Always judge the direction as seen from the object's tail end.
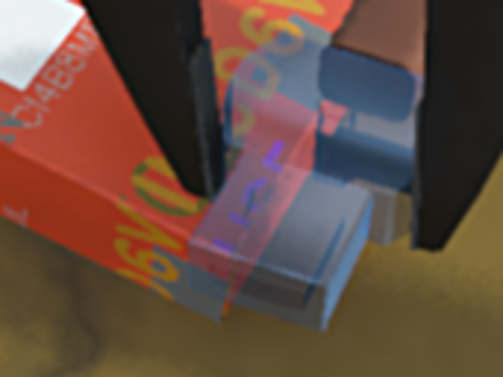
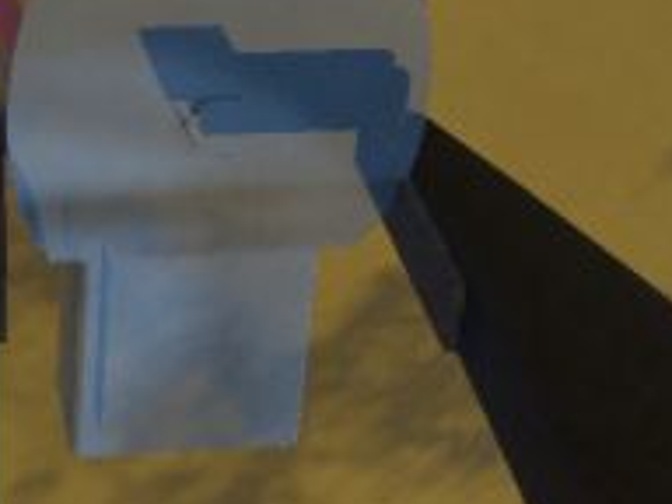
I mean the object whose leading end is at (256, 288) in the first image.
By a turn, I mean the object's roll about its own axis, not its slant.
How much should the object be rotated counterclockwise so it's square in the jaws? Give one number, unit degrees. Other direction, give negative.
-6.1
